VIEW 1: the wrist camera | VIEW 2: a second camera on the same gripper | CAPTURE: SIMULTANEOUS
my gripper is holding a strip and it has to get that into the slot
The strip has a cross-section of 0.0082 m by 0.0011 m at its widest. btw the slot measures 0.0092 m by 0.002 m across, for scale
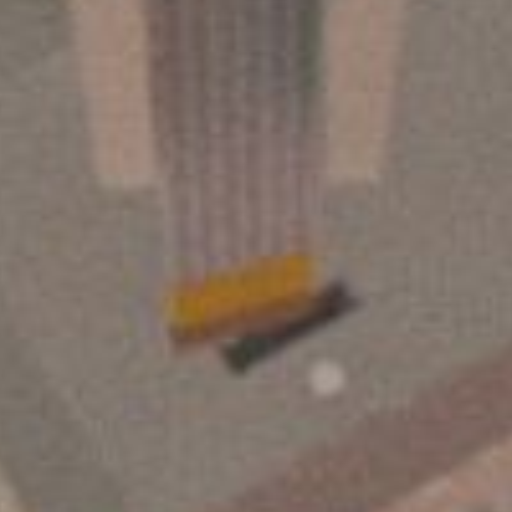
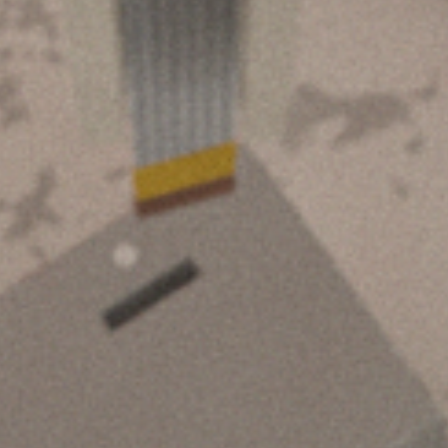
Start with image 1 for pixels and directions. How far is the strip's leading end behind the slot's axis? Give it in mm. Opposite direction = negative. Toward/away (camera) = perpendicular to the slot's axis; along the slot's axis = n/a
-5.0
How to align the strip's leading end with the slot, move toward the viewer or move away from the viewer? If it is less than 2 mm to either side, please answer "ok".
away
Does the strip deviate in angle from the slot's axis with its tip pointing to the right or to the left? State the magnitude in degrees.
7° right
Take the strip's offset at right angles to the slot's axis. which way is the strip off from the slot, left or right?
left
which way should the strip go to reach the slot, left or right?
right
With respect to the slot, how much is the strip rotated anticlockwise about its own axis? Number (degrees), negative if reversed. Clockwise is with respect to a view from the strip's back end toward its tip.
-15
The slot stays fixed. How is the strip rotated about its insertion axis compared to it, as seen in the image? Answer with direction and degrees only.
clockwise 15 degrees
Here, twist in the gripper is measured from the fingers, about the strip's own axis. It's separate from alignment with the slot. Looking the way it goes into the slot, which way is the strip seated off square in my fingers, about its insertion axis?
Counterclockwise
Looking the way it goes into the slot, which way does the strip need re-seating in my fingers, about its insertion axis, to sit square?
Clockwise
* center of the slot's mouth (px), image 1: (289, 326)
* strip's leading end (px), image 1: (241, 326)
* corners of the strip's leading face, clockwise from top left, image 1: (170, 338), (305, 298), (311, 314), (175, 354)
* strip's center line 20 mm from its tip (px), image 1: (239, 185)
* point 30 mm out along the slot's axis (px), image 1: (363, 134)
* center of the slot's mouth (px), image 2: (150, 292)
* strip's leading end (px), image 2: (184, 200)
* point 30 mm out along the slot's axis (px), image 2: (93, 140)
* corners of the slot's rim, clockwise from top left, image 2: (98, 312), (189, 255), (202, 273), (111, 331)
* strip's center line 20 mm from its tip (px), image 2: (183, 95)
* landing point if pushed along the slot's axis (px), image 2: (199, 249)
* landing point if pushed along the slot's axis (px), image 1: (221, 382)
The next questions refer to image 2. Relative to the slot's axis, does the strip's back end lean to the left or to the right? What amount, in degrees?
6° right
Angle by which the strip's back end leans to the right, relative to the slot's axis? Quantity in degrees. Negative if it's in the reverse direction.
6
